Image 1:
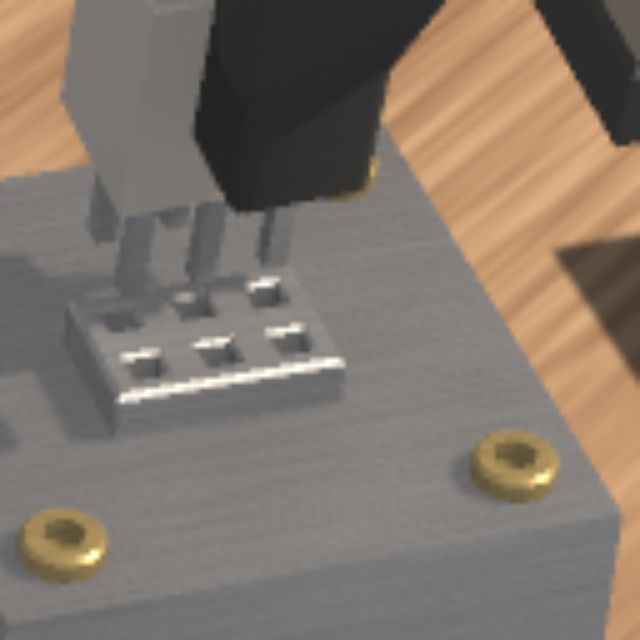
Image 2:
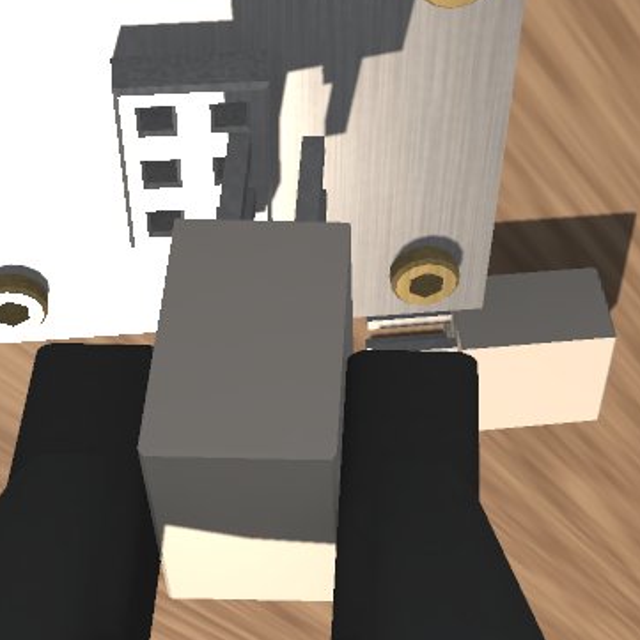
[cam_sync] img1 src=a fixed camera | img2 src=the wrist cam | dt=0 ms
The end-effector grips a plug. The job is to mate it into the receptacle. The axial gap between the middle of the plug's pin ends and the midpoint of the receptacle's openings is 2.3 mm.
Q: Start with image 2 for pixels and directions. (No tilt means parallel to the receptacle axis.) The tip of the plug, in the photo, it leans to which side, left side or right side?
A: right
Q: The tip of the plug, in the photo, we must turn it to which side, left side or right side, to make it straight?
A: left
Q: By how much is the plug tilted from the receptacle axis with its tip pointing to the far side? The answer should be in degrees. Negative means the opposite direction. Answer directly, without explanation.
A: 0
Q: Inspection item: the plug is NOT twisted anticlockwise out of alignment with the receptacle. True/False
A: False
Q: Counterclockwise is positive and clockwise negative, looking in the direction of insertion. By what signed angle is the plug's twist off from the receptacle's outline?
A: +2°
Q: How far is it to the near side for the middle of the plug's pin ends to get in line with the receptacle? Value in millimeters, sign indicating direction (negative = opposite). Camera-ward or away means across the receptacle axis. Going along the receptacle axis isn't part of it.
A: 0.8
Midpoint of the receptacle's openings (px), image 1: [205, 329]
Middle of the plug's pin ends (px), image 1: [186, 247]
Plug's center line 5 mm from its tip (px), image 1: [195, 194]
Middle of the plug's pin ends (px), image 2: [280, 195]
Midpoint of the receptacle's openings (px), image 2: [197, 172]
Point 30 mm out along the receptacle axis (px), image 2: [225, 521]
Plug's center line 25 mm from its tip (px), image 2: [251, 483]
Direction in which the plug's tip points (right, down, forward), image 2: [0.01, -0.77, 0.64]
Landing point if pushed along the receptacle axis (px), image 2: [277, 172]
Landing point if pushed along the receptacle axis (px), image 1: [183, 275]
